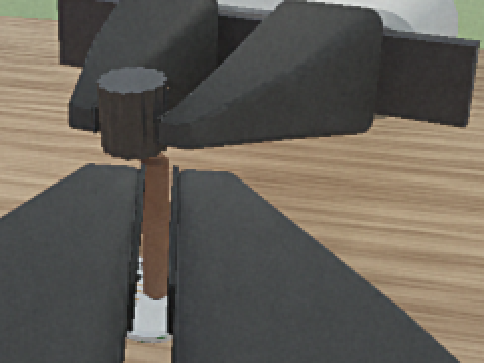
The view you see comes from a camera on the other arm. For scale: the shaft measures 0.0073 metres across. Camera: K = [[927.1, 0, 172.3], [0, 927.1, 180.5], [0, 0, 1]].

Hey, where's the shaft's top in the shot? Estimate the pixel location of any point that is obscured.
[155, 155]
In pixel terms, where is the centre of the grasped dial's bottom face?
[135, 145]
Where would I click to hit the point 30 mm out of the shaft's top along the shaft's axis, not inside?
[153, 37]
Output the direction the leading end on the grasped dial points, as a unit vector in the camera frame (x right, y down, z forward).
[0.03, 0.88, 0.47]
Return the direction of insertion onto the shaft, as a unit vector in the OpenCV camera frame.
[0.00, 0.91, 0.42]
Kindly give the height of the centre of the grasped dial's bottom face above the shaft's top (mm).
5.6 mm
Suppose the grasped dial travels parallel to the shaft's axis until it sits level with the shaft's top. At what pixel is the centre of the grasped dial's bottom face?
[136, 167]
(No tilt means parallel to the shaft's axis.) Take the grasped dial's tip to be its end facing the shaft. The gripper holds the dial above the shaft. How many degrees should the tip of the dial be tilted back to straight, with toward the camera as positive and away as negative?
+3°
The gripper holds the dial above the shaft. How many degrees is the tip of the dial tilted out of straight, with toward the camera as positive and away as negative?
-3°
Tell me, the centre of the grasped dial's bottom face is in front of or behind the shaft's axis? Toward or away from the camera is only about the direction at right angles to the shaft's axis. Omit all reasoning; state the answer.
In front
